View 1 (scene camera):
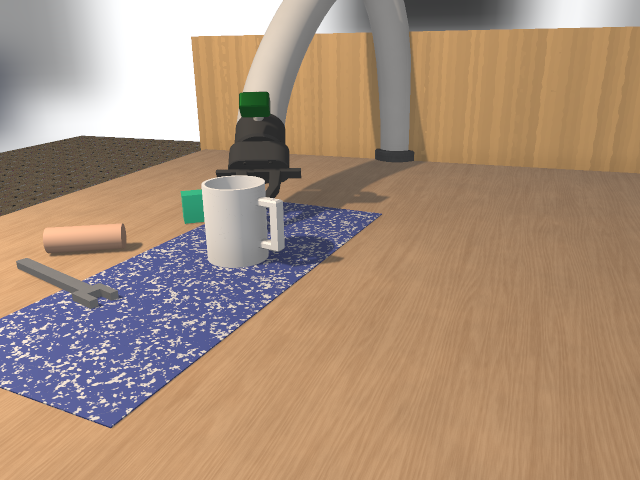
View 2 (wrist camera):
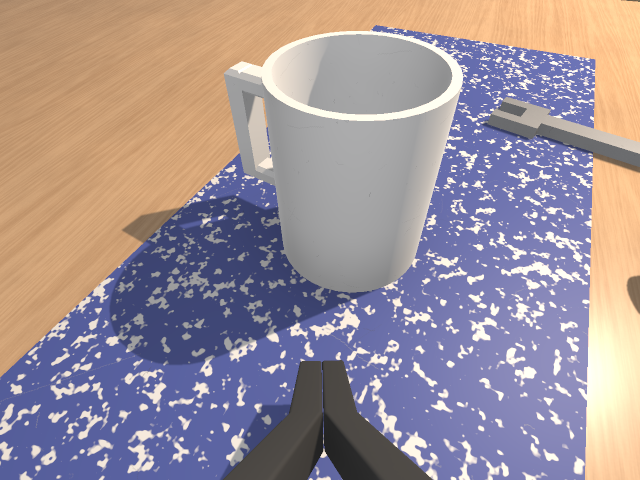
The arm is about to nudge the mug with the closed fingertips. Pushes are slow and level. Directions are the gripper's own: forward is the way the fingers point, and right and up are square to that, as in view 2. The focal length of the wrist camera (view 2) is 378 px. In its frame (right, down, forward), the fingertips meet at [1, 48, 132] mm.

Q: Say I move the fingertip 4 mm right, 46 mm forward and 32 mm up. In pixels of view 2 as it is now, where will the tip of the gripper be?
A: [327, 254]

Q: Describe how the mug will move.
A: It slides along with almost no turn.

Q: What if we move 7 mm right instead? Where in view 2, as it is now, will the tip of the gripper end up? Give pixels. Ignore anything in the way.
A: [341, 378]

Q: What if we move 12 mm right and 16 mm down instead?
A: [355, 418]

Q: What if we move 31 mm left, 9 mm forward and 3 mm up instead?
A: [237, 359]

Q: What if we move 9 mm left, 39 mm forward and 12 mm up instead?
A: [299, 304]
